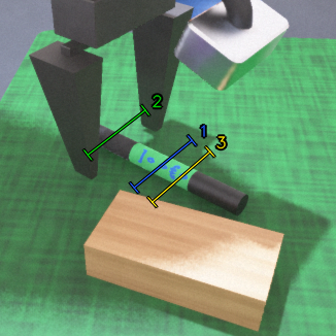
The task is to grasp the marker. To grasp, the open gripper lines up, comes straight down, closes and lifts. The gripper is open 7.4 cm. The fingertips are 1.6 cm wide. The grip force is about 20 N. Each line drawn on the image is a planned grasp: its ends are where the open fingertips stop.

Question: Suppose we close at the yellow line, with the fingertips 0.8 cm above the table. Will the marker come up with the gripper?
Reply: Yes.
